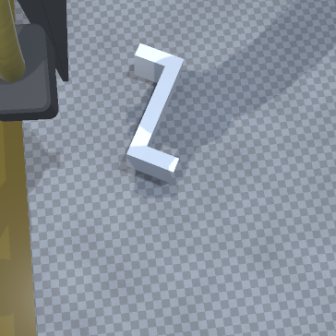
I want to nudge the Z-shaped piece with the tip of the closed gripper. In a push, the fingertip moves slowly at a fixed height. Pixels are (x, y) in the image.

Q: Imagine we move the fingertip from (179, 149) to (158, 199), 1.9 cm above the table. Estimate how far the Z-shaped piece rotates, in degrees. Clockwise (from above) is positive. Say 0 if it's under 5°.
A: 15
